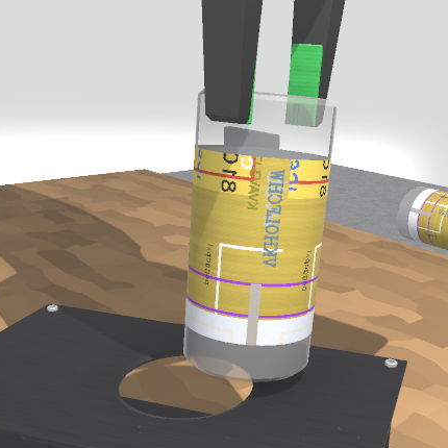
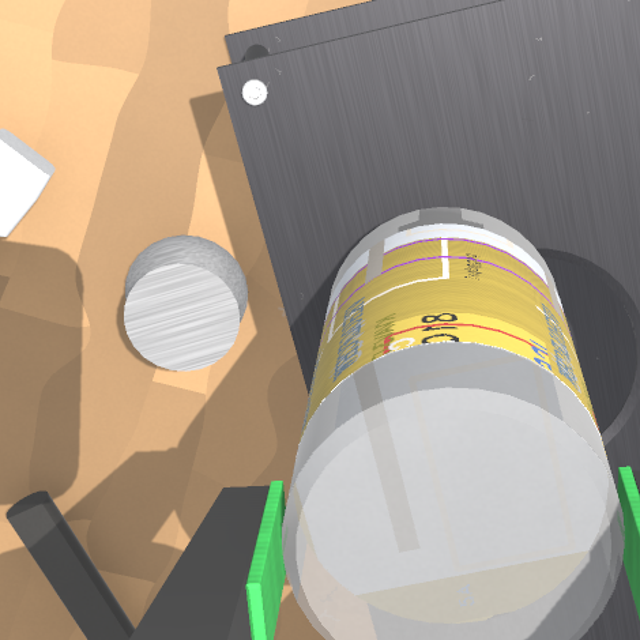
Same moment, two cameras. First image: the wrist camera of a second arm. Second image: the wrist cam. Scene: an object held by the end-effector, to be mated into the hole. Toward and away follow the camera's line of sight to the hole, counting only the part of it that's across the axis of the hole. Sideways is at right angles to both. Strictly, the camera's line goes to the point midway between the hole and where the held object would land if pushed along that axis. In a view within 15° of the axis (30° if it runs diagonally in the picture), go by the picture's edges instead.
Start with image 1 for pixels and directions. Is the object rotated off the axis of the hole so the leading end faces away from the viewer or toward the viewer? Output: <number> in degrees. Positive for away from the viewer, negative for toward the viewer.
-5

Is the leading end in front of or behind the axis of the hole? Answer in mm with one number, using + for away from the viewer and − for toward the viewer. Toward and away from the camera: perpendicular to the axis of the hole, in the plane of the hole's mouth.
6.9

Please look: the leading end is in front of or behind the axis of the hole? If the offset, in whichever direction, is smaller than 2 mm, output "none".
behind

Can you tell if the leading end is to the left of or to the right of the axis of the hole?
right

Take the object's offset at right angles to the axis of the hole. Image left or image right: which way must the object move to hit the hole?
Image left

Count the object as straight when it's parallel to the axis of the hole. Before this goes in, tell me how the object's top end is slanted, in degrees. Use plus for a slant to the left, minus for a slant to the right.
-4°

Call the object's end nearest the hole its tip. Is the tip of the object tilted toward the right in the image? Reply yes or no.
no
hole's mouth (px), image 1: [186, 380]
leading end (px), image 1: [245, 358]
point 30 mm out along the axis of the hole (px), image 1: [185, 301]
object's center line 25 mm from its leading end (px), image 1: [251, 292]
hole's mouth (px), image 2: [526, 367]
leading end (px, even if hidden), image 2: [444, 317]
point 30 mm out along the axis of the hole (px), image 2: [556, 429]
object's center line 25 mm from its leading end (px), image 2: [446, 364]
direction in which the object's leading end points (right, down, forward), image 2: [-0.01, -0.38, 0.92]
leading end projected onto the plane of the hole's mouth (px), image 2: [441, 308]
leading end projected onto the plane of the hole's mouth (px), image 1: [245, 371]

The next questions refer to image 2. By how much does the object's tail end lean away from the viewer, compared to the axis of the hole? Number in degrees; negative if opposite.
-3

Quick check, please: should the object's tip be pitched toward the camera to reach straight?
Yes
